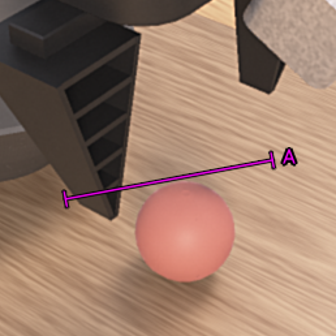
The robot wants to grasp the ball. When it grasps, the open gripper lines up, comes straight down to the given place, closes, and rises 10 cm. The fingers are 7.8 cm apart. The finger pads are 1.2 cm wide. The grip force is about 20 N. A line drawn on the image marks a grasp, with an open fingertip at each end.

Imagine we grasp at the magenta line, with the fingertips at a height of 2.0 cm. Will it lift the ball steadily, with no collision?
No.
